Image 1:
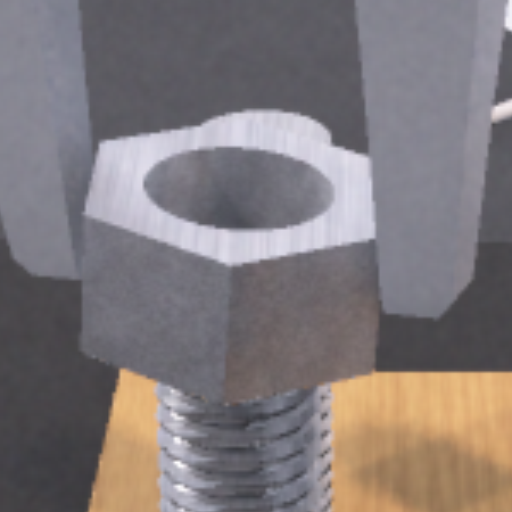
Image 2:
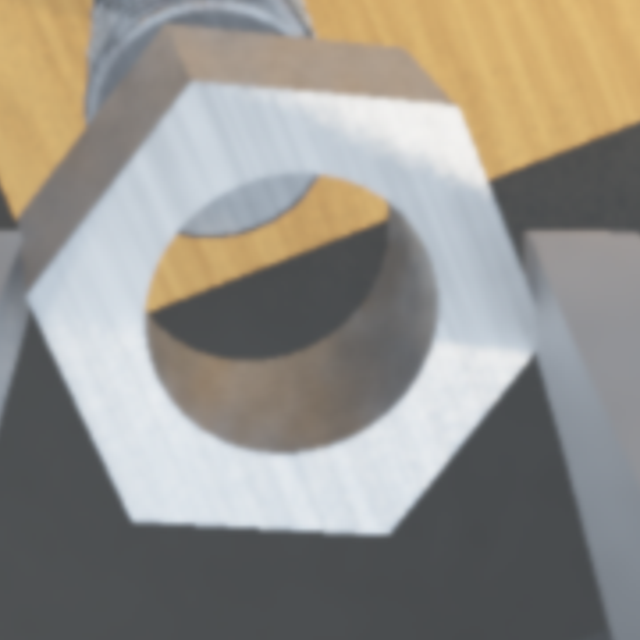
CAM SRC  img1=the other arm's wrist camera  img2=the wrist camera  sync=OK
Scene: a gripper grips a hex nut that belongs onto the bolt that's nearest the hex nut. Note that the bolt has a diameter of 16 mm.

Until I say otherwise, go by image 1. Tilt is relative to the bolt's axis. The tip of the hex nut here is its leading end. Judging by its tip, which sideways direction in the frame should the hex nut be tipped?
Right
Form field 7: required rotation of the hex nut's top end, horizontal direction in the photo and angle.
Left, 4°
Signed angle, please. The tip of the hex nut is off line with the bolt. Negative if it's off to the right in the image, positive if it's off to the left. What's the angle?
4°
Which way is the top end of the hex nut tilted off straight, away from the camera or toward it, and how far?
Toward the camera, 2 degrees
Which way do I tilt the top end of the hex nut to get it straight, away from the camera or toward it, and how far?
Away from the camera, 2 degrees
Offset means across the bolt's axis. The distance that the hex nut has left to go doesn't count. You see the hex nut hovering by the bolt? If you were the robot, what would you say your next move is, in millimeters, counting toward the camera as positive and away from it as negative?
-7.2 mm
